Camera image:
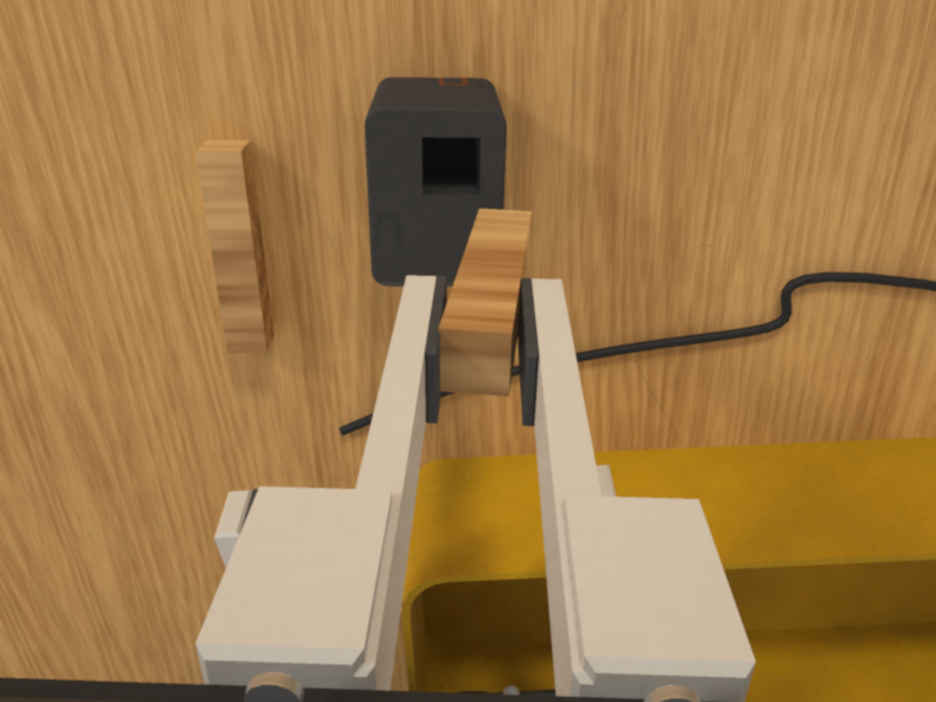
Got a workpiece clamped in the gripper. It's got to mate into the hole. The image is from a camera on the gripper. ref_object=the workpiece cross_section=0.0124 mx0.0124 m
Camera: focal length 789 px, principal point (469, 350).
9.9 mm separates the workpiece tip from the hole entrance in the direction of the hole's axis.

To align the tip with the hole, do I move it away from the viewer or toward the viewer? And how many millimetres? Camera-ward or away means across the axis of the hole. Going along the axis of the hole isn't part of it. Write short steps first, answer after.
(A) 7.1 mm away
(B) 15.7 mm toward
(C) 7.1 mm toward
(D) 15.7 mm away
Tip at (504, 234), hole at (451, 166)
Gap along the axis ≈ 9.9 mm
Pushed straight in, it lands at (501, 221)
Its miss has a component of 61.2 px away from the viewer
Scale that way ≈ 3.91 px/mm
Offset = 61.2 / 3.91 = 15.7 mm
Final answer: B
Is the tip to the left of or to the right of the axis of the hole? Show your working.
Tip at (504, 234), hole at (451, 166)
Gap along the axis ≈ 9.9 mm
Pushed straight in, it lands at (501, 221)
Its miss has a component of 42.2 px to the right
Scale that way ≈ 4.03 px/mm
Offset = 42.2 / 4.03 = 10.5 mm
Final answer: Right
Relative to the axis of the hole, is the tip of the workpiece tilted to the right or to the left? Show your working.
Tip at (504, 234)
50 mm back along its center line: (482, 327)
If it were straight, that would be at (524, 328)
The difference has a component of 41.0 px to the left
At about 5.37 px/mm, that's 41.0 / 5.37 = 7.6 mm
Its back end leans asin(7.6 / 50) = 9° that way, so its tip points to the right
Final answer: Right
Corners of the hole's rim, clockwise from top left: (421, 137), (480, 137), (479, 194), (422, 194)
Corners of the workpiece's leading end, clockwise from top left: (479, 208), (531, 211), (528, 260), (478, 257)
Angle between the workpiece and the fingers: 5 deg
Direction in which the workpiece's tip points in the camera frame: [0.12, -0.48, 0.87]
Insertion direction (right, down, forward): [-0.03, -0.48, 0.88]
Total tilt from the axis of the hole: 9 deg
